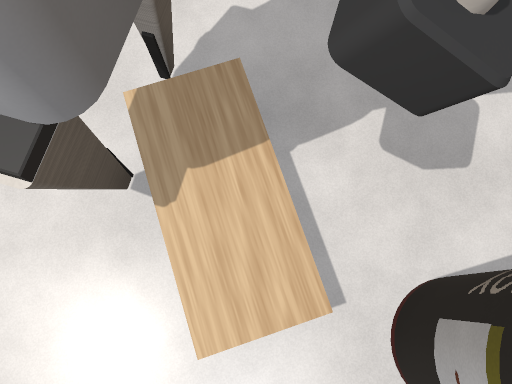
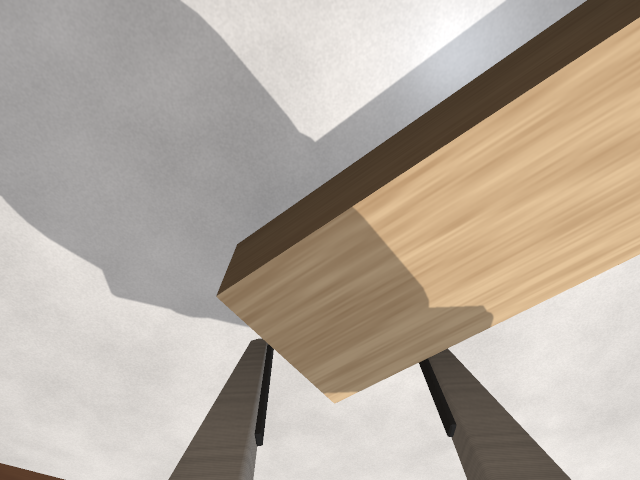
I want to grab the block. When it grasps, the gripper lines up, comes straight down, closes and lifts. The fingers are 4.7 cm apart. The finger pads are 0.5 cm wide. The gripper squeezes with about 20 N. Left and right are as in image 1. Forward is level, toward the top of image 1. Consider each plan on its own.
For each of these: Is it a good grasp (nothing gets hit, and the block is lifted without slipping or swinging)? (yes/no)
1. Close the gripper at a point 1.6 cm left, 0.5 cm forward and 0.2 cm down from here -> no
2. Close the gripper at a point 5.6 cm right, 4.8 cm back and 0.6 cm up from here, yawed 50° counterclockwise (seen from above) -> no
